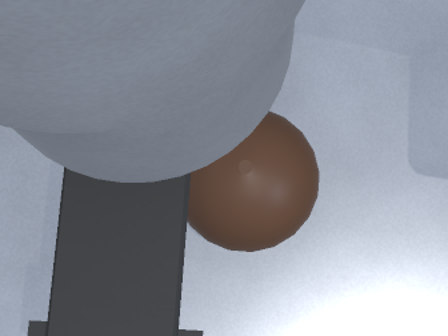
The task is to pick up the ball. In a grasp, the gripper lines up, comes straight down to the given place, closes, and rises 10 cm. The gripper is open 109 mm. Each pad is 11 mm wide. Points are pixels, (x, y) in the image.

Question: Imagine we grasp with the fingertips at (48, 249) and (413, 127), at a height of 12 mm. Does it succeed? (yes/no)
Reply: yes
